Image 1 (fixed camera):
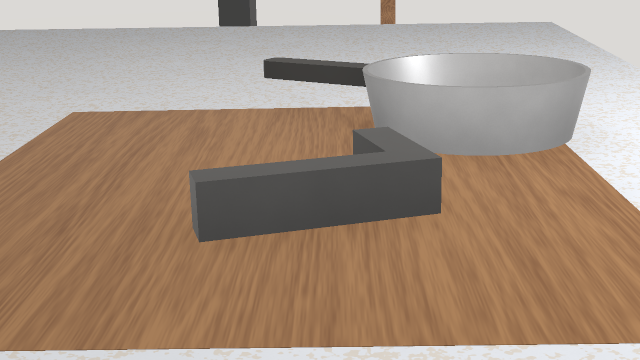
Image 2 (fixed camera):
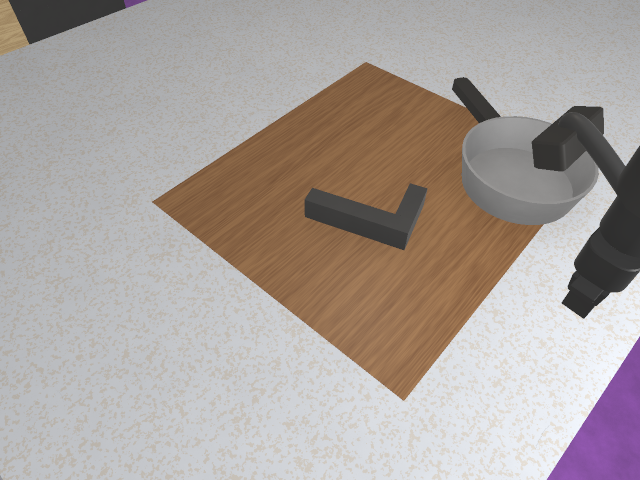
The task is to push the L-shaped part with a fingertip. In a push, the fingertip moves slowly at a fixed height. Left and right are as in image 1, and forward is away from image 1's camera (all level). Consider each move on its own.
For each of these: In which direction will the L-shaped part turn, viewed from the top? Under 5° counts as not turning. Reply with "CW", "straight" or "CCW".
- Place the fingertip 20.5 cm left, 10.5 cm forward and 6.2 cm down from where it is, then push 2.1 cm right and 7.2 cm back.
CW
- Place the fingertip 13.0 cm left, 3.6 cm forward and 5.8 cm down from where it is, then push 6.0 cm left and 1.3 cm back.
straight
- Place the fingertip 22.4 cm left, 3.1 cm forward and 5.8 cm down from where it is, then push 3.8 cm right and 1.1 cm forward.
CW
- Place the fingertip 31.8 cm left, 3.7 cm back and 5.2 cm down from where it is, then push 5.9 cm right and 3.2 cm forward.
straight
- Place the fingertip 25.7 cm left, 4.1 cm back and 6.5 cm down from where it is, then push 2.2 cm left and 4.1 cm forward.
CW
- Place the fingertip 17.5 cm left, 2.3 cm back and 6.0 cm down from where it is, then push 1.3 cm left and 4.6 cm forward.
CCW
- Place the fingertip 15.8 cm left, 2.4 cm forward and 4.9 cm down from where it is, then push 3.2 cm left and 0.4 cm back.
straight
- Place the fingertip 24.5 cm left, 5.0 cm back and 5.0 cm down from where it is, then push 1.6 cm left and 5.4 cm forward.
CW
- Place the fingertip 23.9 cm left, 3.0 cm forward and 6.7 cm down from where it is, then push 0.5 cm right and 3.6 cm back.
CCW
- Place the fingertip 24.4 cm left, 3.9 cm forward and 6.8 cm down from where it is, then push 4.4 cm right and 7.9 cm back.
CCW
